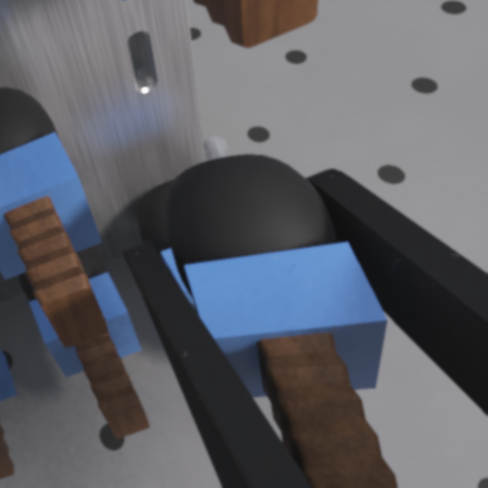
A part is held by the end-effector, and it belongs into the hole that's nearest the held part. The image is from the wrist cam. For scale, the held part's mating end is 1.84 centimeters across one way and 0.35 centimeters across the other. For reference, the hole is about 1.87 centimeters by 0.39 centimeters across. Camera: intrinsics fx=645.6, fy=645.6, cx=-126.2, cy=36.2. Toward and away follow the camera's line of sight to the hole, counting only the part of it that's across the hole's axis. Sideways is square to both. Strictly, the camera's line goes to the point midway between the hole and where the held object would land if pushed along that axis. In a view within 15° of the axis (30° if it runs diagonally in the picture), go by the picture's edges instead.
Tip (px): (216, 164)
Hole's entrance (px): (142, 63)
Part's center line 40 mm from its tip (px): (312, 409)
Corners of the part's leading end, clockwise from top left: (202, 139), (222, 135), (230, 187), (211, 191)
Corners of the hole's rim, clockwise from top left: (127, 38), (145, 31), (155, 85), (139, 92)
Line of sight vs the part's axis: 58°
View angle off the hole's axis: 52°
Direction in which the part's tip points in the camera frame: [0.06, -0.69, 0.72]
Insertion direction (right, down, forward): [-0.17, -0.63, 0.76]
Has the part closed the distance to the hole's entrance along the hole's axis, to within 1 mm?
No
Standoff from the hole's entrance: 29.5 mm
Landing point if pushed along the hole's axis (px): (138, 58)
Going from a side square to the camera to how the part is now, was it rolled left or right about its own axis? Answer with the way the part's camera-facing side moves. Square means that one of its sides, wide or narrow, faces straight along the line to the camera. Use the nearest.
Right
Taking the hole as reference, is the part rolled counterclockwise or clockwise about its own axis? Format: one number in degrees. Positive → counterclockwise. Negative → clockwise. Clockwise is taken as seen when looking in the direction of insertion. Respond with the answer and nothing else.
1
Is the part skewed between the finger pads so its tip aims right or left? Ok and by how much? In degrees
Right, 14°
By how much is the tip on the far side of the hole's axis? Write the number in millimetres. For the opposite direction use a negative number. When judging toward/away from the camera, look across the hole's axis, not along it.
-2.1
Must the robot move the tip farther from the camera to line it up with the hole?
Yes
